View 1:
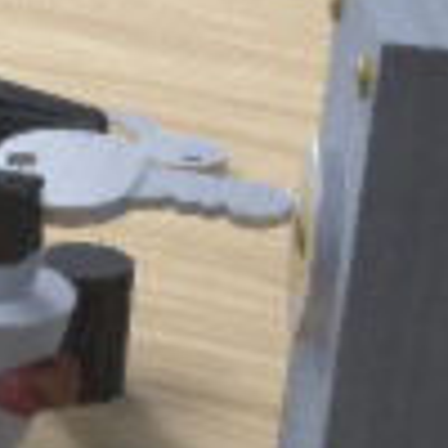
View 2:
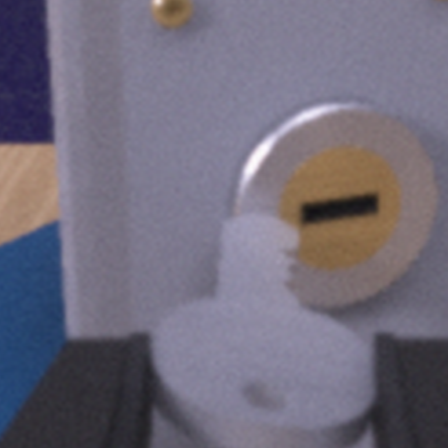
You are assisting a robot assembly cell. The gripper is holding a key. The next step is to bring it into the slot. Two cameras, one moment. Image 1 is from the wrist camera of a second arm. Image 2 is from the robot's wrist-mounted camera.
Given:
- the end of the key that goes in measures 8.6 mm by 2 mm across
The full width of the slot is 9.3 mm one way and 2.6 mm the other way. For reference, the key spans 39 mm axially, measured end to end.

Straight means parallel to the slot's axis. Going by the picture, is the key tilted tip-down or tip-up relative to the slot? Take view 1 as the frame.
tip-down

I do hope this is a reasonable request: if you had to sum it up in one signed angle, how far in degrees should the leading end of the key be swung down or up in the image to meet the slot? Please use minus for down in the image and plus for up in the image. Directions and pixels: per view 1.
+4°

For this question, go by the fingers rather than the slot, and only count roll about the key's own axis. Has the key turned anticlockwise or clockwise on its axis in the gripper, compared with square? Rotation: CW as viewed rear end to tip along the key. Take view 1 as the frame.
Clockwise

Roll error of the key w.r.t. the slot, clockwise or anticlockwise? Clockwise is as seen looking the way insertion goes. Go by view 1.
Clockwise

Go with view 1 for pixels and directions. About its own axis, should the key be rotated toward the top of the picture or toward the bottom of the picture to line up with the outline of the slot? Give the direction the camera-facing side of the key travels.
Up

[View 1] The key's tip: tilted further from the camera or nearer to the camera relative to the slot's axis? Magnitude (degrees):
Nearer, 17°

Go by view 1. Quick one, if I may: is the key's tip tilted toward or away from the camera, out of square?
Toward

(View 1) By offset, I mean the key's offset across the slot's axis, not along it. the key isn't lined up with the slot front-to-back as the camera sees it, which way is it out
back, away from the camera

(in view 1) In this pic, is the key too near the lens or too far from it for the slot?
Too far
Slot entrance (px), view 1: (300, 240)
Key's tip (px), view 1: (290, 212)
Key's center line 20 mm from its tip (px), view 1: (135, 188)
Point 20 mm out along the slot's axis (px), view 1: (132, 225)
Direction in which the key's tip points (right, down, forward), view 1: [0.97, 0.17, -0.17]
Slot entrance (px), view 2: (340, 208)
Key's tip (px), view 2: (262, 223)
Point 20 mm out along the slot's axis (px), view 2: (412, 285)
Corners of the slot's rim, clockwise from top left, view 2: (300, 203), (378, 191), (379, 213), (301, 225)
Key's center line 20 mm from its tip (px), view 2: (262, 317)
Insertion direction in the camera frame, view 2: [-0.29, -0.17, 0.94]
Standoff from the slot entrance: 0.6 mm
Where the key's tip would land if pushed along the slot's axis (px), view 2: (260, 221)
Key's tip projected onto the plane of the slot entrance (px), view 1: (295, 213)
